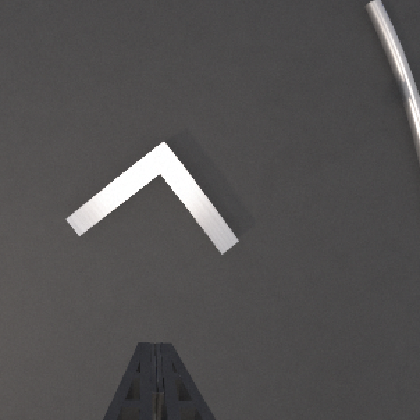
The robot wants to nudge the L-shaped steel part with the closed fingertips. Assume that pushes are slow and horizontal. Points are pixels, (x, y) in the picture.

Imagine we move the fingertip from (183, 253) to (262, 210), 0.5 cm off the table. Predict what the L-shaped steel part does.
It slides, and turns counterclockwise by about 30° (seen from above).
